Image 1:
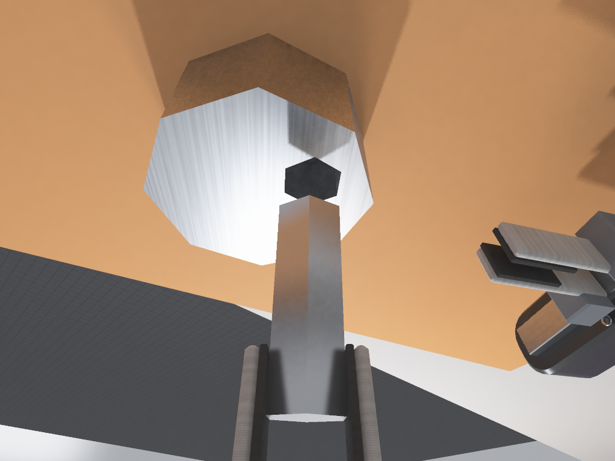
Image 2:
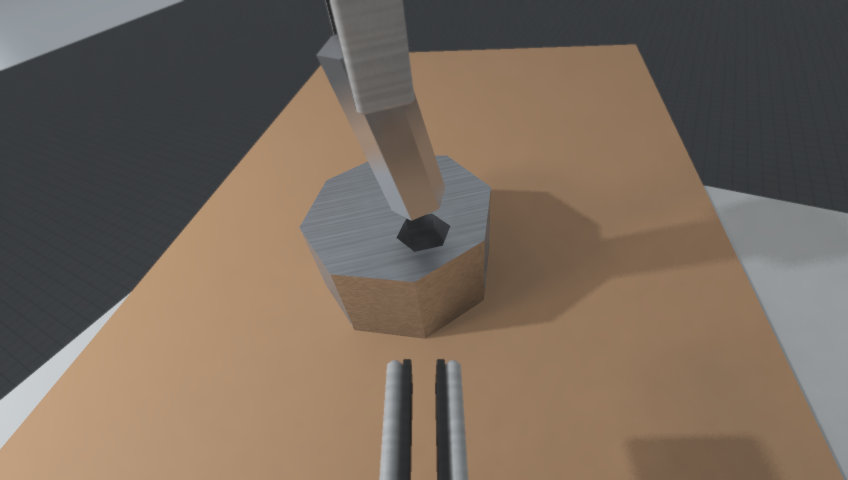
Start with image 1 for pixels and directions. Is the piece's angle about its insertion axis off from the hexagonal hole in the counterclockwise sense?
Yes.
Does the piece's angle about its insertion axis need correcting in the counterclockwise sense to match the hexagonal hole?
No.
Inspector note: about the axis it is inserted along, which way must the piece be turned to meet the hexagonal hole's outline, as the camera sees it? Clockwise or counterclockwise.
clockwise
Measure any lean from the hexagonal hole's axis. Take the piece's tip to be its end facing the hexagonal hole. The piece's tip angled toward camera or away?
toward
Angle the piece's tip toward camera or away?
away
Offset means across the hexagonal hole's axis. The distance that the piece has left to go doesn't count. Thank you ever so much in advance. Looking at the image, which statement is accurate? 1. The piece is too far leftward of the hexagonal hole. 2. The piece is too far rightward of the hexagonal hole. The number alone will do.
1
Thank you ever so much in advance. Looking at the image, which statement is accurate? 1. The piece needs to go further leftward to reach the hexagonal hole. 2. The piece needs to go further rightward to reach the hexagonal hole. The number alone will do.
2
